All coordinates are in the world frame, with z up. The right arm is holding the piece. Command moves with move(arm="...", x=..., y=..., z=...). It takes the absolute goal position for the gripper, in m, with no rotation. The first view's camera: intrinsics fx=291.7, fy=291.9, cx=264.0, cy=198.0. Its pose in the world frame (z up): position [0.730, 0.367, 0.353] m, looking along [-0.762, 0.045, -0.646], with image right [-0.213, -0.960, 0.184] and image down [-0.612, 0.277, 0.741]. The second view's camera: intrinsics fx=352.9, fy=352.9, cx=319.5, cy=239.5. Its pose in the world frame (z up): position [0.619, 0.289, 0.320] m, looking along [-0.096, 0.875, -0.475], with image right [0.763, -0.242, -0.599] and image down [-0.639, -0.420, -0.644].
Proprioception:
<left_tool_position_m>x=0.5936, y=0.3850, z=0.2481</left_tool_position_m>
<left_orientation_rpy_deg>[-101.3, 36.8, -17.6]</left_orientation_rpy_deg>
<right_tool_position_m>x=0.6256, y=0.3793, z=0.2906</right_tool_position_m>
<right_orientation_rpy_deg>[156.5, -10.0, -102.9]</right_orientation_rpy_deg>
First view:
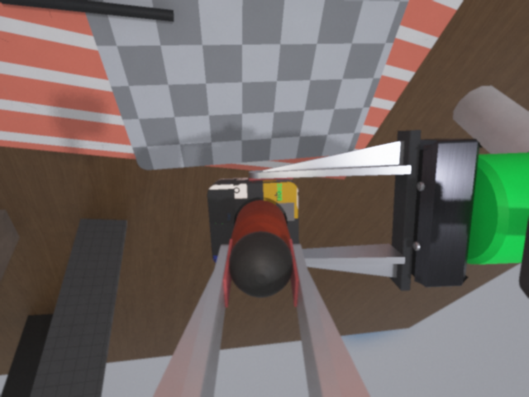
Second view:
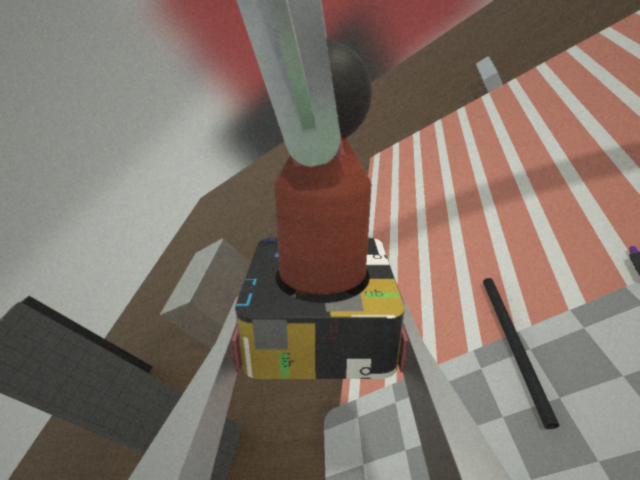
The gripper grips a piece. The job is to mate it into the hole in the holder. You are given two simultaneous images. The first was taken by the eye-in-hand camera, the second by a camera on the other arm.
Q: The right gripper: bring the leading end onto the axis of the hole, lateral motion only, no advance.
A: move(arm="right", x=0.6256, y=0.3793, z=0.2906)

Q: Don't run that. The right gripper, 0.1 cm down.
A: move(arm="right", x=0.6256, y=0.3793, z=0.2896)
